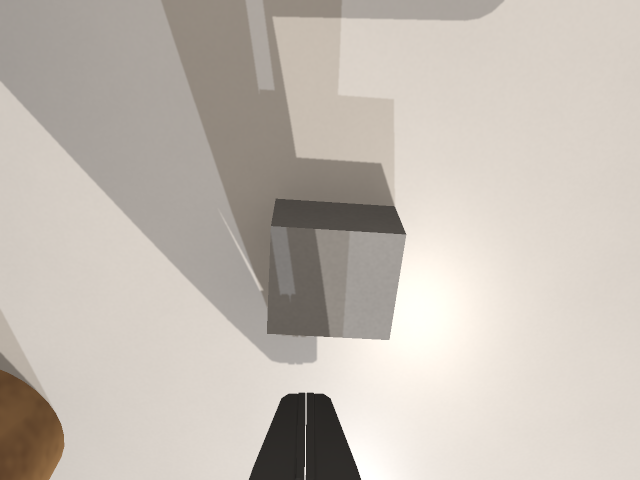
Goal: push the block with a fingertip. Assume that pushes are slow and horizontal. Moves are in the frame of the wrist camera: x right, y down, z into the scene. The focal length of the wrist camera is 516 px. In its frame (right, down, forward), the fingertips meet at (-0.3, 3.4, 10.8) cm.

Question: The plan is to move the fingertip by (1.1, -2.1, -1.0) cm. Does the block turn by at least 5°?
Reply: Yes.

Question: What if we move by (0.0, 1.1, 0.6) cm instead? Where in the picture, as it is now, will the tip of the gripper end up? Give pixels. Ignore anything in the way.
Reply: (306, 444)
